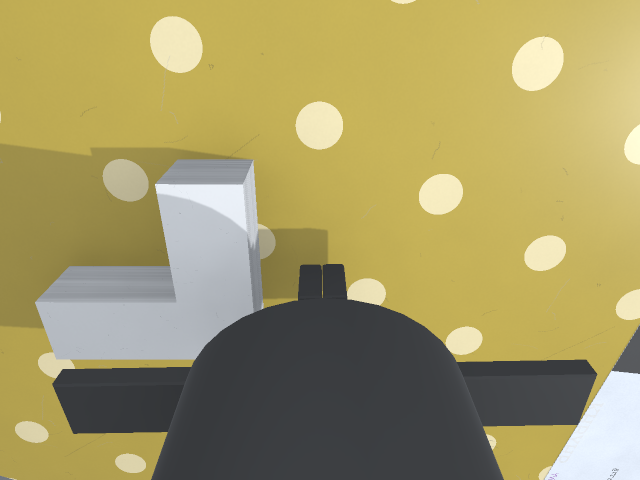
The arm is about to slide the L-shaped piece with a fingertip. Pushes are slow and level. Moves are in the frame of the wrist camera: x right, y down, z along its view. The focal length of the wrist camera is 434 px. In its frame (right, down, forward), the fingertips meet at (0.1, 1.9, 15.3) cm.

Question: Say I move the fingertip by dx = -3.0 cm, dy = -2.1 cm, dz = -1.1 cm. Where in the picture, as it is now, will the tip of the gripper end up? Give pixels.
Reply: (231, 236)

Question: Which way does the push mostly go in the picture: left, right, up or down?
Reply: left

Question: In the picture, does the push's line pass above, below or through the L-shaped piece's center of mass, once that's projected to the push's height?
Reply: Above it

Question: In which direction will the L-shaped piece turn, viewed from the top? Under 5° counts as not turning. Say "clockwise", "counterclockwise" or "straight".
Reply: counterclockwise

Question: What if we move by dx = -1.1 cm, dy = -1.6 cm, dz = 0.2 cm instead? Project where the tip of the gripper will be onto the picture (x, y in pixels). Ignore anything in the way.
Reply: (290, 250)

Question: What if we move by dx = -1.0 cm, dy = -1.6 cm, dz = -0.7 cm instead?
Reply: (291, 248)
